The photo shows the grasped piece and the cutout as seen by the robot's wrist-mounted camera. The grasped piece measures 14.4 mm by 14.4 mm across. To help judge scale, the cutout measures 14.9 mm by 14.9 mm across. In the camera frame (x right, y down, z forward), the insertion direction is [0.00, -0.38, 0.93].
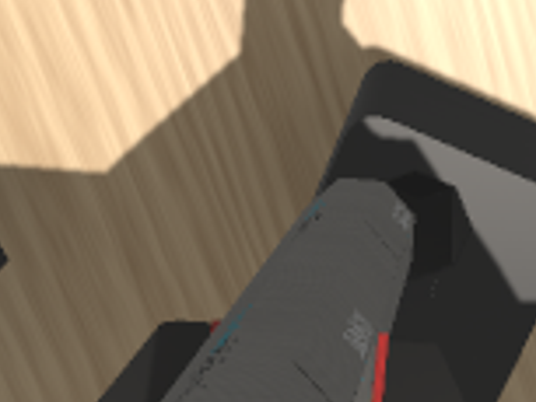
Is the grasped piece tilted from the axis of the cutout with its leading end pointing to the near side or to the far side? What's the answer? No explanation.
Far side
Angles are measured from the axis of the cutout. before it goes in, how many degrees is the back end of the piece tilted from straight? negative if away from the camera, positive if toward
+4°
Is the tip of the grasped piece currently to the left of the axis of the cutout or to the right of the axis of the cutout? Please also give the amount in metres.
Left, 0.0075 m
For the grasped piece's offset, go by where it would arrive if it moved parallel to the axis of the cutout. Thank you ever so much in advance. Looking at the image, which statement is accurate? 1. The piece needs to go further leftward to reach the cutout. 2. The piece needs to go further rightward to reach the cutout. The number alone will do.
2
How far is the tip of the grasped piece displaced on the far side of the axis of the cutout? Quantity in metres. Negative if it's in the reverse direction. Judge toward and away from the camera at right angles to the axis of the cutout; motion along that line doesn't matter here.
-0.0030
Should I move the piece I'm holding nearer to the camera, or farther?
I should move it farther.
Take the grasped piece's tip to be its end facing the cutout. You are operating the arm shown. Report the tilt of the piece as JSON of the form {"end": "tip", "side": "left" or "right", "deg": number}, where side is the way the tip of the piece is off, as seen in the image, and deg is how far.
{"end": "tip", "side": "right", "deg": 3}
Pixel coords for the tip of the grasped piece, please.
[359, 233]
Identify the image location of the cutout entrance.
[414, 226]
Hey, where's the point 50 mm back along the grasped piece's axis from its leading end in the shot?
[309, 333]
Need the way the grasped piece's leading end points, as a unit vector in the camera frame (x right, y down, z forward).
[0.04, -0.31, 0.95]
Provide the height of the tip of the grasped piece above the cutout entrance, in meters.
0.0184 m
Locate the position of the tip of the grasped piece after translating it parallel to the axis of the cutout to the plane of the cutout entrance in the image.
[366, 198]
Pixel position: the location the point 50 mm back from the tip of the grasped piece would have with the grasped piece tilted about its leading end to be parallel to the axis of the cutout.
[330, 369]
